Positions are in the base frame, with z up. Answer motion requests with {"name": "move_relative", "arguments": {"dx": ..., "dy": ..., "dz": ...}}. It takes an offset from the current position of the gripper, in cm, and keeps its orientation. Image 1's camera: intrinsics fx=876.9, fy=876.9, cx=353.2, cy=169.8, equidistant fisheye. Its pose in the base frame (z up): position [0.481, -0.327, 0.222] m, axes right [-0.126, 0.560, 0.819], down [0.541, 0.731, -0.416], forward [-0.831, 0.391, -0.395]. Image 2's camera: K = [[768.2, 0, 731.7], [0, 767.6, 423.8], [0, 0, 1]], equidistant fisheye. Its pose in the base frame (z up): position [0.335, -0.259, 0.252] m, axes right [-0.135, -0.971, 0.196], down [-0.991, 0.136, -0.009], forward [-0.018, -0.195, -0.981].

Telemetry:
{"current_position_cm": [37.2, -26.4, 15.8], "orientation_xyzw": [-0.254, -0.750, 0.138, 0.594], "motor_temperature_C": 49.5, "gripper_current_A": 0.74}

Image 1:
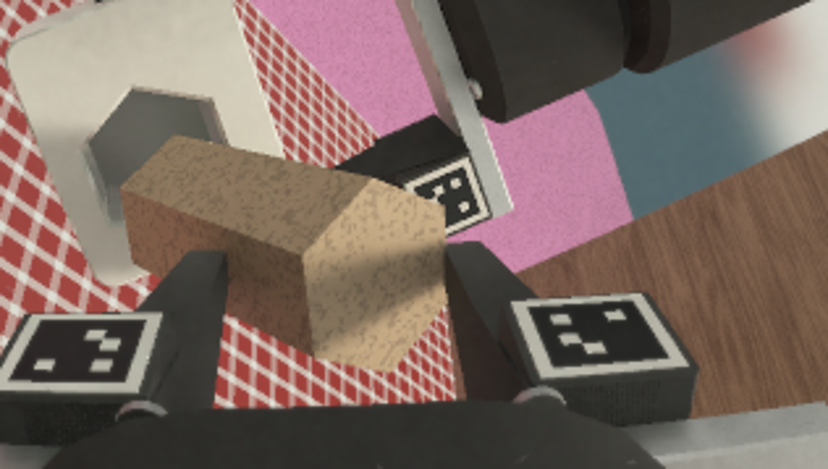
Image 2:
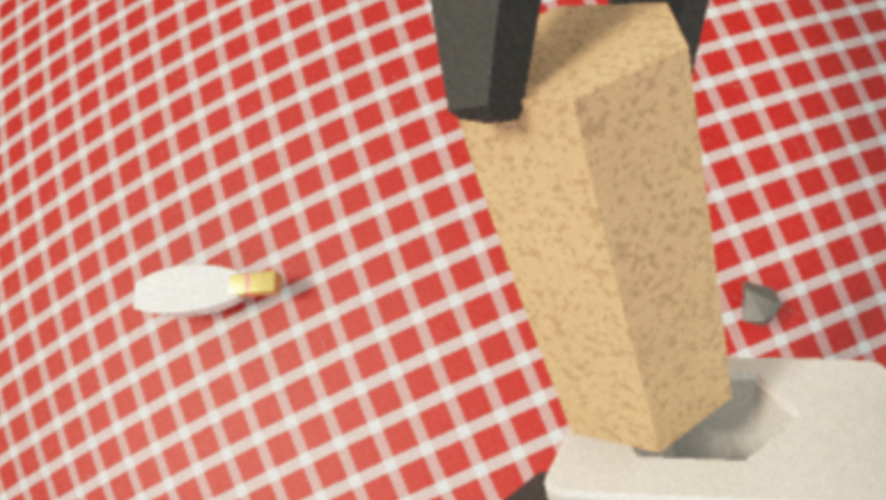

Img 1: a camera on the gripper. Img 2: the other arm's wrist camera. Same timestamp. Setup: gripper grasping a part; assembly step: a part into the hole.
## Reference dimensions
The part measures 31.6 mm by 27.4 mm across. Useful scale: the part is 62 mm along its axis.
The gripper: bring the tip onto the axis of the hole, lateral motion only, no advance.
{"name": "move_relative", "arguments": {"dx": -0.1, "dy": -1.0, "dz": 0.1}}
